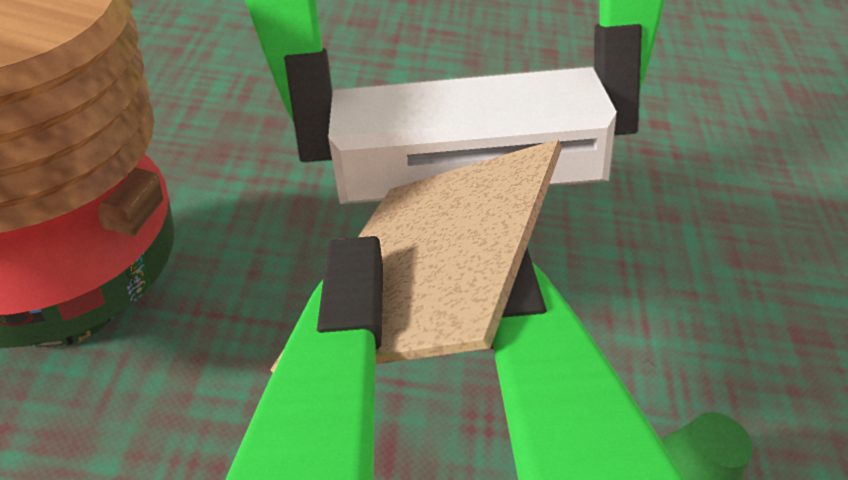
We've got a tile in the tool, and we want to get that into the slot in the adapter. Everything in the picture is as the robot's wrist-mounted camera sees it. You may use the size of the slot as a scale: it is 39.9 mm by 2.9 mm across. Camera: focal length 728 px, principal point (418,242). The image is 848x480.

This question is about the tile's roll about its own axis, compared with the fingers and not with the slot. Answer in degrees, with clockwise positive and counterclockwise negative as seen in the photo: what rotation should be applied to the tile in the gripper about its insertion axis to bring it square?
+24°

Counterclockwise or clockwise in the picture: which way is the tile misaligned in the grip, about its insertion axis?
counterclockwise

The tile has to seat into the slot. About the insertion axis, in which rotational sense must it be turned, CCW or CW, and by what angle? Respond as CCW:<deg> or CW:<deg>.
CW:25

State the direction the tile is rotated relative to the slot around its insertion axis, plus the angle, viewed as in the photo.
counterclockwise, 25°

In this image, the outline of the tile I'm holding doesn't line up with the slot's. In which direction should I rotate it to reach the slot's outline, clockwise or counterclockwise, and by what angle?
Clockwise, 25°.

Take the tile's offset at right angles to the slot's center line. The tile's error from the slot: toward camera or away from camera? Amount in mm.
Toward camera, 1.9 mm.

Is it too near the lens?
Yes

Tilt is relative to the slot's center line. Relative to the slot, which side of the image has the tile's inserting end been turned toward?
Right

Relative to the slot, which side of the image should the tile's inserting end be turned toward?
Left

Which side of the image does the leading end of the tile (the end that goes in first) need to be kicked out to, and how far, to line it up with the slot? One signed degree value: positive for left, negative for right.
21°

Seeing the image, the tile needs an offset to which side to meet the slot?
The right

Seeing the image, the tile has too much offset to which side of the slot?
The left

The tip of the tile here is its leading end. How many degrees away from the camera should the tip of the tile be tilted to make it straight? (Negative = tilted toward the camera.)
-6°

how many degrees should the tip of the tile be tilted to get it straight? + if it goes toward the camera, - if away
+6°
